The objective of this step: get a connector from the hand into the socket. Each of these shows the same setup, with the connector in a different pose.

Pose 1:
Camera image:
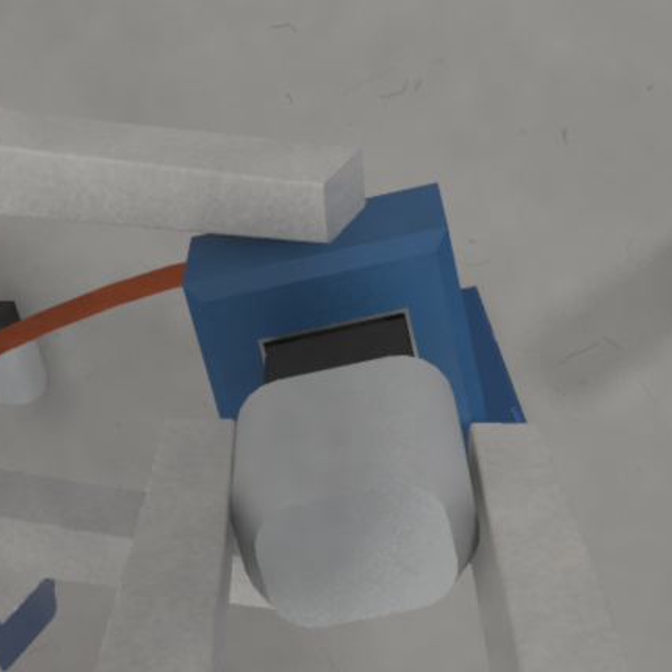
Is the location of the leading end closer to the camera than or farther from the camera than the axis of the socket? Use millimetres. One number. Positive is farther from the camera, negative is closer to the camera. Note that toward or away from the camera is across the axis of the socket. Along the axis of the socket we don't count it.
-0.1

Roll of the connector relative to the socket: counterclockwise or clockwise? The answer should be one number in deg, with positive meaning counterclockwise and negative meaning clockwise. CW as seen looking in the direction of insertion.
0

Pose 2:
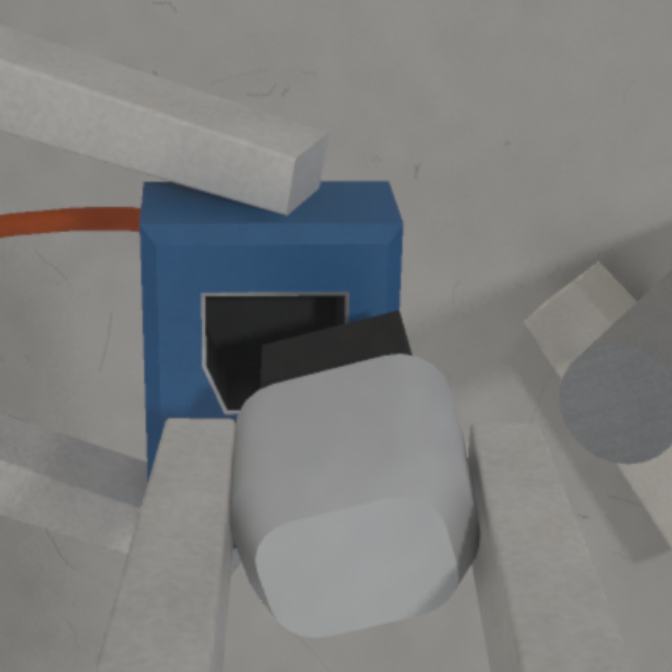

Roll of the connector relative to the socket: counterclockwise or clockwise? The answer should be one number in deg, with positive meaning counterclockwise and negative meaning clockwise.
17

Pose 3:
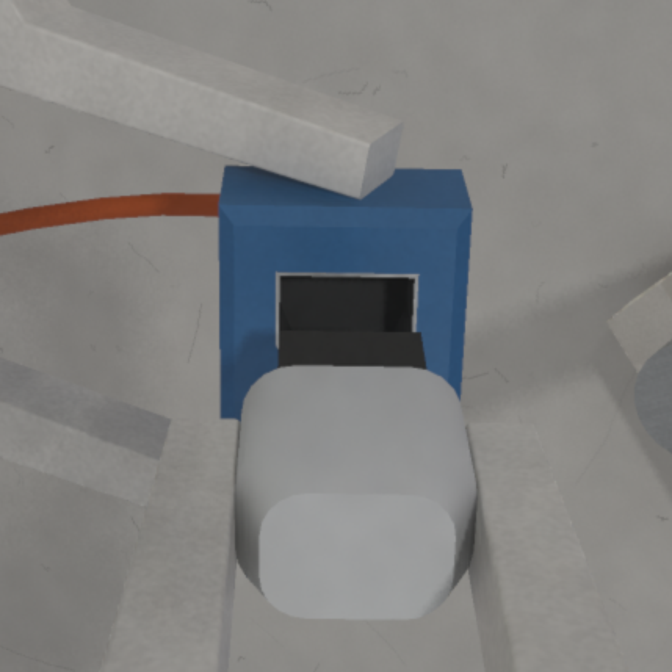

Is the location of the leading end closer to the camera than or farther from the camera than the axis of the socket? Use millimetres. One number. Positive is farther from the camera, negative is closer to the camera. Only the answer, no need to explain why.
0.0

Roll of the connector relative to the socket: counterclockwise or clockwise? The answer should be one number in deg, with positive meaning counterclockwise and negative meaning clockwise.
0
